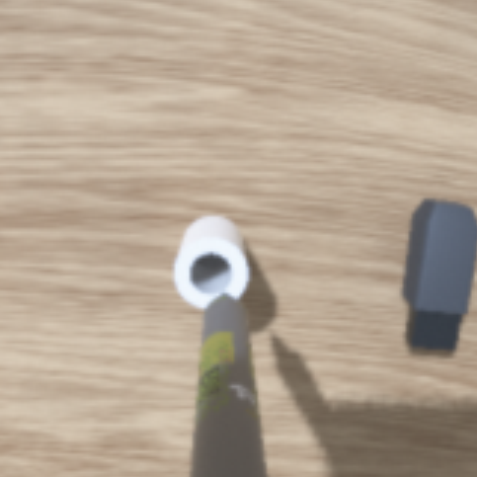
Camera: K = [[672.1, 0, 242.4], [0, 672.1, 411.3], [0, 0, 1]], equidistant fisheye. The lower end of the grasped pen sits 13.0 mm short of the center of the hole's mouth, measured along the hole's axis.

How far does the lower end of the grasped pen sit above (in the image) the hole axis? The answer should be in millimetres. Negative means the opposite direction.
-1.9
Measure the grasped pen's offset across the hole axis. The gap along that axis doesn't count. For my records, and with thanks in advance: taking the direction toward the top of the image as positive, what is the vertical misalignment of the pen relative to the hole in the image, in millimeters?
-1.9 mm
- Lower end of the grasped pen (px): (225, 293)
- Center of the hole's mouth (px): (210, 273)
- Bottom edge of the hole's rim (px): (211, 294)
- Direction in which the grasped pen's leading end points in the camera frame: [-0.03, -0.42, 0.91]
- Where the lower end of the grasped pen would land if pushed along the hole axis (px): (225, 280)
